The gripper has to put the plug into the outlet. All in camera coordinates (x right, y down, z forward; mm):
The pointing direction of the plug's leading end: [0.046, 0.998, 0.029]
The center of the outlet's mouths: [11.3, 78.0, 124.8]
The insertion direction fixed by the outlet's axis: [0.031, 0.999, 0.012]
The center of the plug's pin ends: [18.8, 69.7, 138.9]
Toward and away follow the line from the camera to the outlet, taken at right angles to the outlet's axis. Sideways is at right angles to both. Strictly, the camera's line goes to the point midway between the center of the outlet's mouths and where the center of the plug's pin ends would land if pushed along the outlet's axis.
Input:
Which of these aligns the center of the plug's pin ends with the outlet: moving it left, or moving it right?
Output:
left
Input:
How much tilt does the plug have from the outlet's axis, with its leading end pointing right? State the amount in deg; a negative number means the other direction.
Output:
0.8
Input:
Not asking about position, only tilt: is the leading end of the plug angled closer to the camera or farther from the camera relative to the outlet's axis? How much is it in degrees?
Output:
1.1° farther
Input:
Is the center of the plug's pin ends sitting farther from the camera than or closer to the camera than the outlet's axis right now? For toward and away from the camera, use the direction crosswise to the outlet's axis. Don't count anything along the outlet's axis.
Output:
farther
